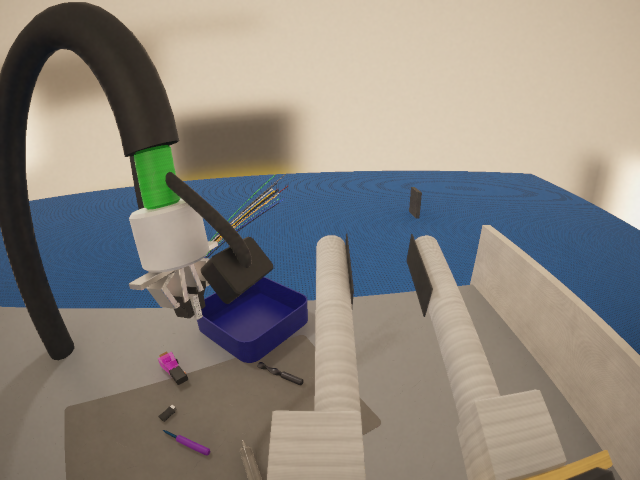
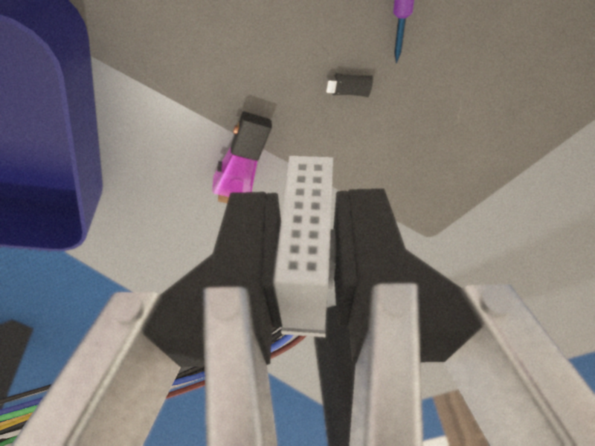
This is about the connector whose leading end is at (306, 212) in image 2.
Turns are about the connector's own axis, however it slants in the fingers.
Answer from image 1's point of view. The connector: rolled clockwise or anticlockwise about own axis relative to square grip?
Clockwise
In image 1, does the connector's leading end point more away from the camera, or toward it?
Toward
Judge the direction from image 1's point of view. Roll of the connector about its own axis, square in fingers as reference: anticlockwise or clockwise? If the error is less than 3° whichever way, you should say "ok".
Clockwise
